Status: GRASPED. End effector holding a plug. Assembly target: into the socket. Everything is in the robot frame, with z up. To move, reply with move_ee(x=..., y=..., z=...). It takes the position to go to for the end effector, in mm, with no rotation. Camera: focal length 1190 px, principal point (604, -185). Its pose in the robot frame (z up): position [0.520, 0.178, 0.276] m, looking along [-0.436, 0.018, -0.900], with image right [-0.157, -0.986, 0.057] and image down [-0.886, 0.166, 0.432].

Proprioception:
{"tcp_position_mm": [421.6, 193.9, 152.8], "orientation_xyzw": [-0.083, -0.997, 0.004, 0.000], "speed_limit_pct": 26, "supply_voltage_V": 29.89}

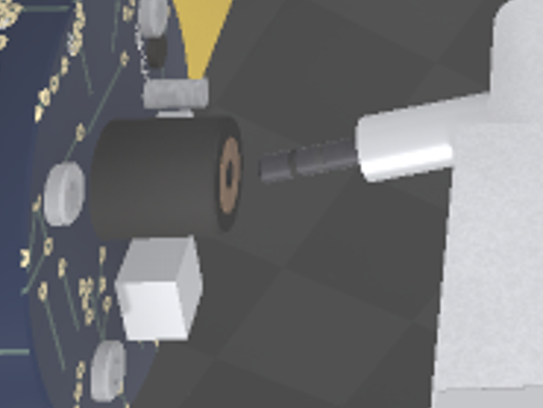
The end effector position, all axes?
[421.6, 193.9, 152.8]
